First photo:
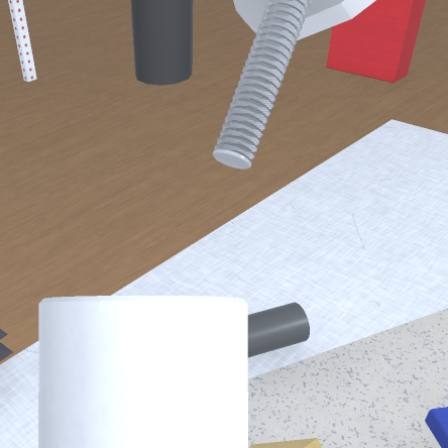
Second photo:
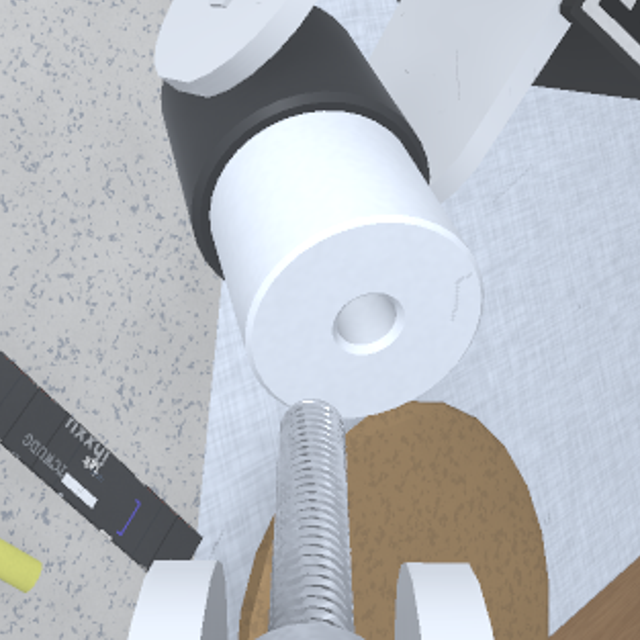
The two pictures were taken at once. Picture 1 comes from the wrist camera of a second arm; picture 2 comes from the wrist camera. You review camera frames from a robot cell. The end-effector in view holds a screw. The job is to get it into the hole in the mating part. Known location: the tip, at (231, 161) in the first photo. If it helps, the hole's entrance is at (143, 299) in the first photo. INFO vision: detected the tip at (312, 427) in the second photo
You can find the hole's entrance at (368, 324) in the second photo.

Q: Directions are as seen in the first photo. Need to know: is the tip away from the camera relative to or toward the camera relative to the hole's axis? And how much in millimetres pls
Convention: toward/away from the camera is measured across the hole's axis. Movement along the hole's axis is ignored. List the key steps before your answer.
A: The first photo: tip at (231, 161), hole at (143, 299)
The second photo: tip at (312, 427), hole at (368, 324)
Let g be the gap along the axis, d the offset away from the first photo's camera, and s the offset to the right in the first photo
s ≈ 8.2 mm
In the first photo it looks 13.2 mm out along the axis: 1.0 g - 0.03 d = 13.2
In the second photo it looks -5.7 mm across the axis (right is positive): -0.94 d - 0.35 s = -5.7
Solving: g = 13.3 mm, d = 3.0 mm
Answer: 3.0 mm away

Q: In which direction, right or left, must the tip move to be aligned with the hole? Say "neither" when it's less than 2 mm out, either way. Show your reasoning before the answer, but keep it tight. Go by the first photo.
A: Tip at (231, 161), hole at (143, 299)
Gap along the axis ≈ 13.3 mm
Pushed straight in, it lands at (231, 300)
Its miss has a component of 88.5 px right
Scale that way ≈ 10.82 px/mm
Offset = 88.5 / 10.82 = 8.2 mm
Answer: left

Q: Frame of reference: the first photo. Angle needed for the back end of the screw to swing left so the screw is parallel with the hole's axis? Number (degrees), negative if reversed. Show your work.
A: Tip at (231, 161)
10 mm back along its center line: (267, 63)
If it were straight, that would be at (230, 57)
The difference has a component of 36.4 px right
At about 10.57 px/mm, that's 36.4 / 10.57 = 3.4 mm
Its back end leans asin(3.4 / 10) = 20° that way, so its tip points left
Answer: 20
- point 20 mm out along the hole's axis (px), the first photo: (143, 80)
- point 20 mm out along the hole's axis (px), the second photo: (467, 542)
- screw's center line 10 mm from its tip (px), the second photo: (311, 529)
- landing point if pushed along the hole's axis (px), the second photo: (267, 293)

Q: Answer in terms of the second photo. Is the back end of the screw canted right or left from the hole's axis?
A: left

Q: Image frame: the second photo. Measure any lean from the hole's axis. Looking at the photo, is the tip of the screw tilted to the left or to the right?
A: To the right.
